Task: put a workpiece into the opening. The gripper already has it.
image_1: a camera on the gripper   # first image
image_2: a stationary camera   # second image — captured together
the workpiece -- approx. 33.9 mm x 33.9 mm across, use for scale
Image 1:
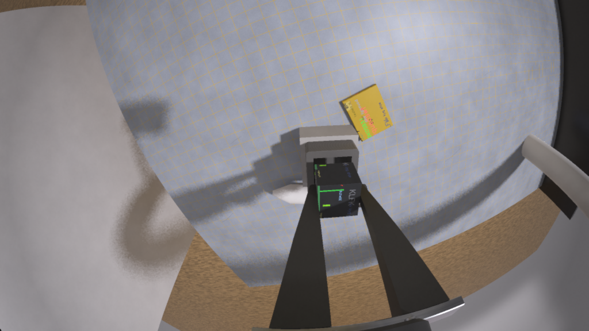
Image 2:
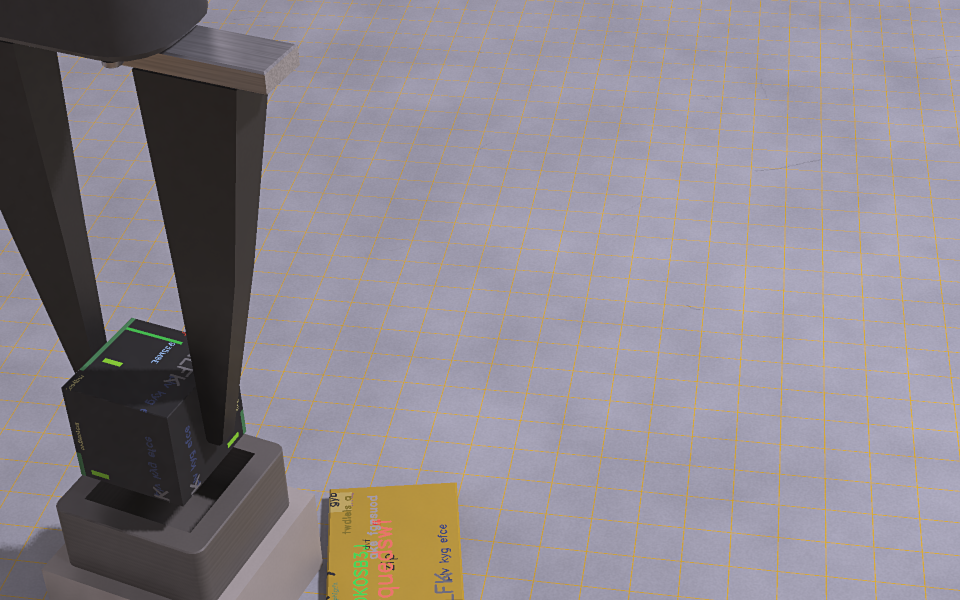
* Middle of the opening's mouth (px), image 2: (171, 475)
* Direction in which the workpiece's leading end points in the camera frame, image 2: [0.02, 0.80, 0.59]
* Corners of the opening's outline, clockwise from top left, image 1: (313, 158), (351, 156), (349, 187), (314, 190)
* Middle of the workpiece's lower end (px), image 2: (165, 453)
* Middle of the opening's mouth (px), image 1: (332, 173)
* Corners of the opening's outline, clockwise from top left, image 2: (153, 423), (255, 453), (190, 533), (84, 498)
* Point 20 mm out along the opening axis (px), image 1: (335, 186)
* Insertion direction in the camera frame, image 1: [0.00, -0.49, 0.87]
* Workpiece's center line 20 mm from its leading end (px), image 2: (155, 399)
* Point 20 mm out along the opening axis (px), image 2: (161, 423)
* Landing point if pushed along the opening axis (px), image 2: (169, 476)
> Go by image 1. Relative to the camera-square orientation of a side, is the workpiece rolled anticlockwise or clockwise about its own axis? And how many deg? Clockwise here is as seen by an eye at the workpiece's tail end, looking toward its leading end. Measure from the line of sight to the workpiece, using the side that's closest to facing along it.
13.0° clockwise
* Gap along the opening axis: 8.9 mm
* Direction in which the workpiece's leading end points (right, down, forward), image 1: [0.00, -0.49, 0.87]
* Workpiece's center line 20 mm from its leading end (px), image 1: (336, 192)
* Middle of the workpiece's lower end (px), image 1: (333, 179)
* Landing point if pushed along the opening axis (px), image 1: (332, 174)
